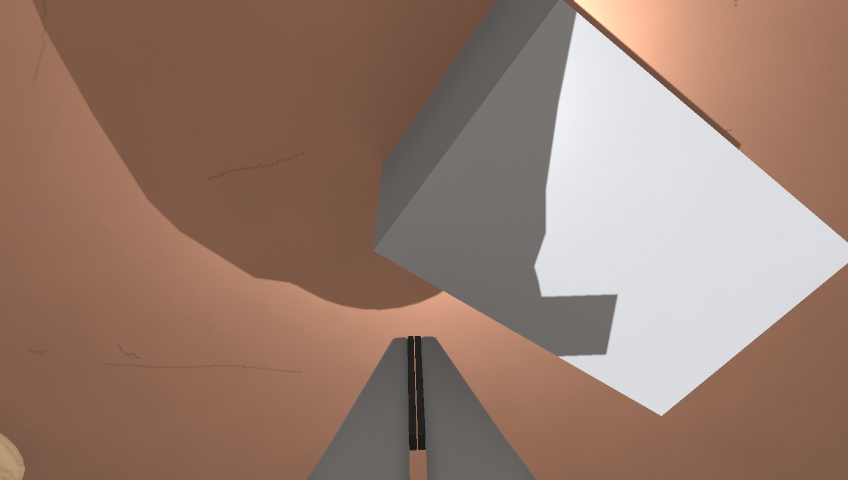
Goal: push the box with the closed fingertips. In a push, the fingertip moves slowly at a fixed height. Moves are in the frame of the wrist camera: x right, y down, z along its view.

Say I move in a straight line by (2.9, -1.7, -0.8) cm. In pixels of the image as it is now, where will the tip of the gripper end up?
(547, 271)

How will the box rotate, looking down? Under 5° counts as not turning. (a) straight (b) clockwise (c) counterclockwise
a

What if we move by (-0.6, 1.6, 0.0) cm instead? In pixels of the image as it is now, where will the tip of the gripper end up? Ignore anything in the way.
(386, 413)

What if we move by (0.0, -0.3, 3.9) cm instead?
(416, 307)

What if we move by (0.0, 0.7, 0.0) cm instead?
(414, 372)

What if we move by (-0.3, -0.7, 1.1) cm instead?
(404, 306)

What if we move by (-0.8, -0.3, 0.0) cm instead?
(377, 330)
